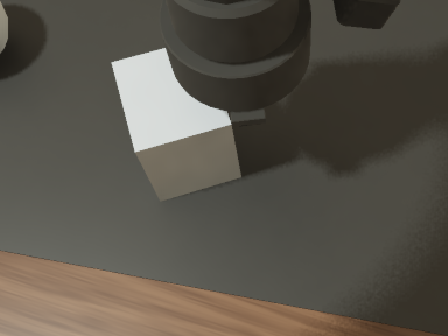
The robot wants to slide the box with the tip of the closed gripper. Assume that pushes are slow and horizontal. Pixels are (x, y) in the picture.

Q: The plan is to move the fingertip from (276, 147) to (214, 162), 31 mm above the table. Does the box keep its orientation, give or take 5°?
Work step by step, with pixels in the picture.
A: In the picture, it goes mostly left.
The center of mass is at (180, 123). Projected to the push's height, it's at (182, 129).
The push's line passes below the center of mass.
Pushing left, below the center of mass, turns it clockwise.
Answer: No.
